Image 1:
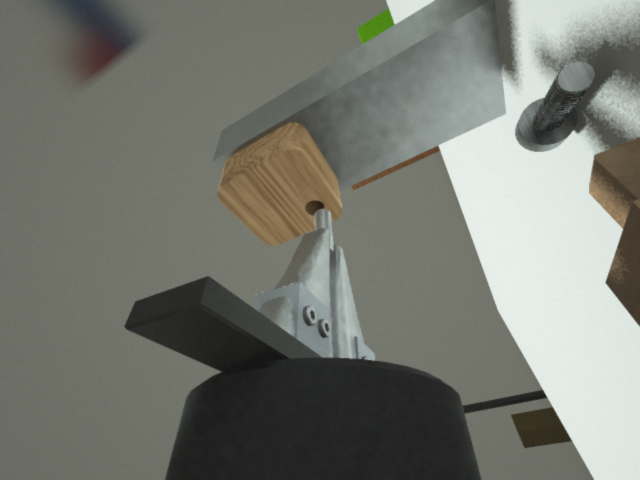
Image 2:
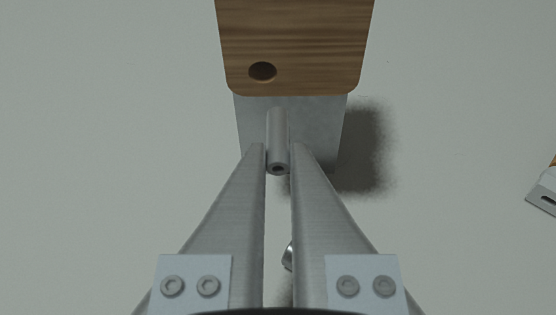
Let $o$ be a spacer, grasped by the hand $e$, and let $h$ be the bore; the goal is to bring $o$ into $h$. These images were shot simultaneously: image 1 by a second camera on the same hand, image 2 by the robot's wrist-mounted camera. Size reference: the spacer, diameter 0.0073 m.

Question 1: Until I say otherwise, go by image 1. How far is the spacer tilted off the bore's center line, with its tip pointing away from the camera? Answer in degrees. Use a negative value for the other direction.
-1
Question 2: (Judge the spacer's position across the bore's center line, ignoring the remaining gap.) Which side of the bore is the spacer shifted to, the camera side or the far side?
The camera side, 7.1 mm.
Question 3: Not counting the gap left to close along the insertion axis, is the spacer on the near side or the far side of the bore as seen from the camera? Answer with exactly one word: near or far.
near
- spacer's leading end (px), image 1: [322, 215]
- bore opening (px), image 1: [314, 208]
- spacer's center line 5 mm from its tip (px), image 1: [323, 222]
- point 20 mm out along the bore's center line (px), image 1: [316, 237]
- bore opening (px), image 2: [262, 72]
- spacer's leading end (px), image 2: [277, 114]
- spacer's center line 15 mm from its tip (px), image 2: [277, 150]
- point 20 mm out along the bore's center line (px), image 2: [261, 117]
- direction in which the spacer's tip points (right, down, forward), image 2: [0.00, -0.80, 0.61]
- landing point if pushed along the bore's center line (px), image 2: [277, 85]
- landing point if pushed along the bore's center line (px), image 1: [320, 196]
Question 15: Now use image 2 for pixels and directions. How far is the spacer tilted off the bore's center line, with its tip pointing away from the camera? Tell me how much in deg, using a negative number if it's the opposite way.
1
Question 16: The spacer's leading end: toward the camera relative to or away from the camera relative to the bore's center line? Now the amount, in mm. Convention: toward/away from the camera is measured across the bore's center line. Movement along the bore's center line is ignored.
5.9 mm away
